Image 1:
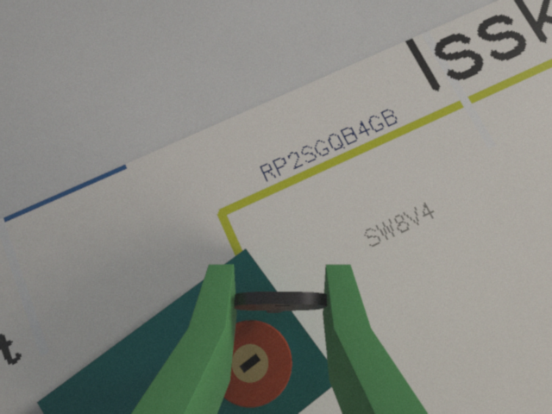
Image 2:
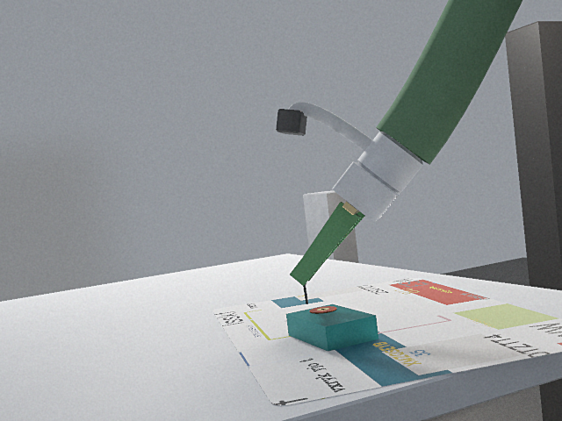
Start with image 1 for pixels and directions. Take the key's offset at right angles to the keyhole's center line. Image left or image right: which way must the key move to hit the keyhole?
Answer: Image left
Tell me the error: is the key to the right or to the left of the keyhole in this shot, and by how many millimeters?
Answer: To the right, 7.0 millimeters
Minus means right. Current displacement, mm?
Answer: -7.0 mm
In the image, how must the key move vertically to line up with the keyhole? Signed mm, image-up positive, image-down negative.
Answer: -17.3 mm
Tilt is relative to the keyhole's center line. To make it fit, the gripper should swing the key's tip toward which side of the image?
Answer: Right
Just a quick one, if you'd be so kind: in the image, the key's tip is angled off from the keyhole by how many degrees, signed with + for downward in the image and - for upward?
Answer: +3°
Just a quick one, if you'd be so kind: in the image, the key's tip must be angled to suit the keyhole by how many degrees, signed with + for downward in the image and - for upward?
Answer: -3°
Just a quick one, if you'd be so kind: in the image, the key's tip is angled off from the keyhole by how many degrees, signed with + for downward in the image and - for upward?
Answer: +3°
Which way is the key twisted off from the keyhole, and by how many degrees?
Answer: Clockwise, 37°
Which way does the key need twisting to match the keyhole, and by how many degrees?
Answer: Counterclockwise, 37°
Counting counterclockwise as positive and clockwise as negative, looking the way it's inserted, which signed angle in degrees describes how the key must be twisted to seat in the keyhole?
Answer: 37°
